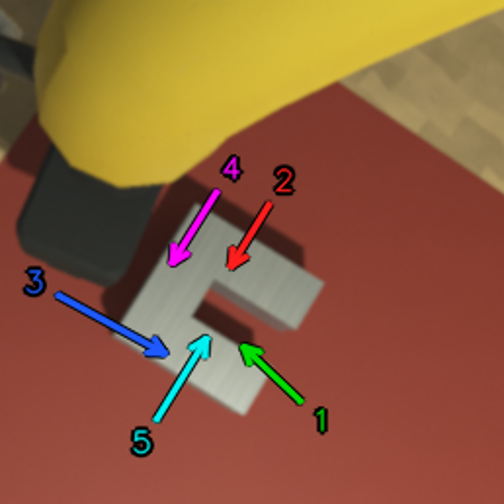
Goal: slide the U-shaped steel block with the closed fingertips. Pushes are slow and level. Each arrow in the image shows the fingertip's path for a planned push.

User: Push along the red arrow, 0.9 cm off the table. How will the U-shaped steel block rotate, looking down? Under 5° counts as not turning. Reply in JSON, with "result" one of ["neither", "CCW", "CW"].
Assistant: {"result": "neither"}
